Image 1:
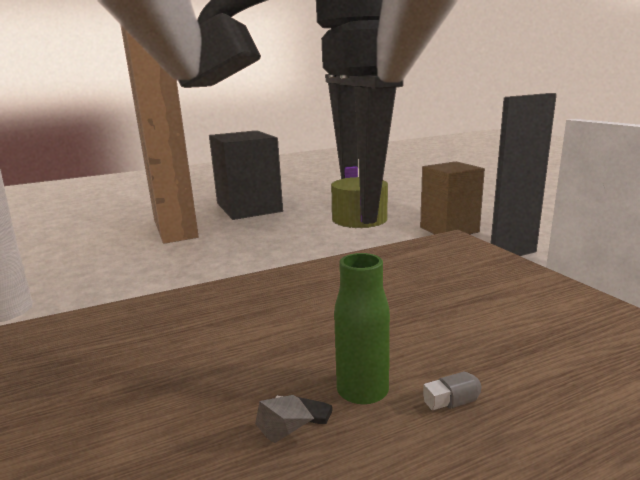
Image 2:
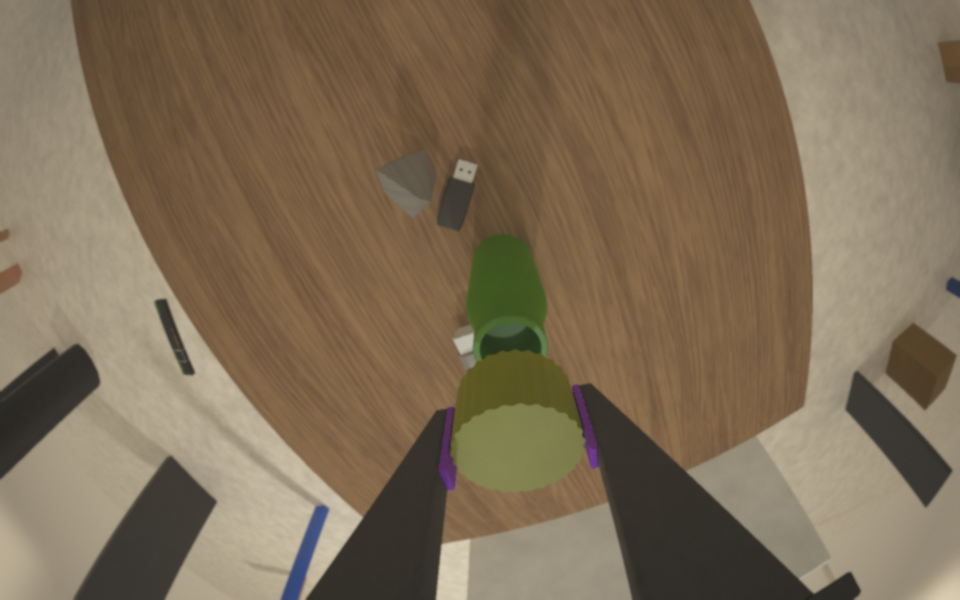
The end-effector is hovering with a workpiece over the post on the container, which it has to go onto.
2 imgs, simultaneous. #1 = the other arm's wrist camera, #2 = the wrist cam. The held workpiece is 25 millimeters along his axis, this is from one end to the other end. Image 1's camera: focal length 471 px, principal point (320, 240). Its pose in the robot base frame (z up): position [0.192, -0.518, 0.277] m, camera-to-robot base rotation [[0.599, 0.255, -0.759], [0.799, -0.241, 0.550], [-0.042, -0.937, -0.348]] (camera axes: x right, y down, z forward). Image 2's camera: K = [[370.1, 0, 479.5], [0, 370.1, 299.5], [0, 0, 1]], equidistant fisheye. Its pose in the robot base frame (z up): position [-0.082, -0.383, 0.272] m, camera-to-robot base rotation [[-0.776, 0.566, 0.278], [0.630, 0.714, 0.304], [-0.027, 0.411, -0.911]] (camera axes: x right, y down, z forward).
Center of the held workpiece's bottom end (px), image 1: (359, 219)
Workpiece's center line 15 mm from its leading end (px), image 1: (359, 197)
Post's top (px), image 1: (361, 260)
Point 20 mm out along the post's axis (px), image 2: (513, 379)
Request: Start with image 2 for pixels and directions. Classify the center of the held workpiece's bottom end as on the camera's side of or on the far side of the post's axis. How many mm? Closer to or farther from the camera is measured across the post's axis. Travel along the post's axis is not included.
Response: 1 mm to the camera's side
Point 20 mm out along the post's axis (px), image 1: (360, 234)
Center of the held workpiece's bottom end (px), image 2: (514, 397)
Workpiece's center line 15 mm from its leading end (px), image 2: (516, 429)
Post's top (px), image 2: (510, 350)
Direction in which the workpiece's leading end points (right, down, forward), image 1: [0.03, 0.94, 0.35]
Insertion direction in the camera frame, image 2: [0.03, -0.41, 0.91]
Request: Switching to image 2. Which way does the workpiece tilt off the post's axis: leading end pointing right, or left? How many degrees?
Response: 0.1° right
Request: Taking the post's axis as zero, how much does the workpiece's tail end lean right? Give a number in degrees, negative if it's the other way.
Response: -0.1
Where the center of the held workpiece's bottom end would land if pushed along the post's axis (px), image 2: (510, 348)
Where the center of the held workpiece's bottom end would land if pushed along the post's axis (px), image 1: (360, 260)
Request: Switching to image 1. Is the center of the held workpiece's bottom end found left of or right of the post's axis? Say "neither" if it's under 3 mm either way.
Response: neither
